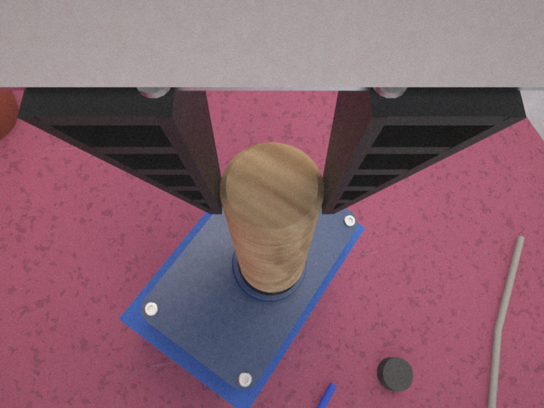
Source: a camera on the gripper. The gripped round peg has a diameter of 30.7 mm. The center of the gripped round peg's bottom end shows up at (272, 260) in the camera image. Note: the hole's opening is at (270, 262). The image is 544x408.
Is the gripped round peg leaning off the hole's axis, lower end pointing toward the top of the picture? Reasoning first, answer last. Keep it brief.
Lower end at (272, 260)
50 mm back along its center line: (272, 227)
If it were straight, that would be at (294, 234)
The difference has a component of 7.2 px toward the top of the picture
At about 2.63 px/mm, that's 7.2 / 2.63 = 2.7 mm
Its top leans asin(2.7 / 50) = 3° that way, so its lower end points toward the bottom of the picture
Final answer: no
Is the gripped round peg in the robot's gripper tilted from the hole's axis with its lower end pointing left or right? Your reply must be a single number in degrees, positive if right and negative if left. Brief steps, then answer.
Lower end at (272, 260)
50 mm back along its center line: (272, 227)
If it were straight, that would be at (294, 234)
The difference has a component of 22.5 px left
At about 2.67 px/mm, that's 22.5 / 2.67 = 8.4 mm
Its top leans asin(8.4 / 50) = 10° that way, so its lower end points right
Final answer: 10
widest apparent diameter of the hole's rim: 65 px
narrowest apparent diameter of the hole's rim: 63 px
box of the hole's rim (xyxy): [237, 230, 302, 295]
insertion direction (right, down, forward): [-0.17, 0.31, 0.93]
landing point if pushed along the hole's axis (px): (270, 262)
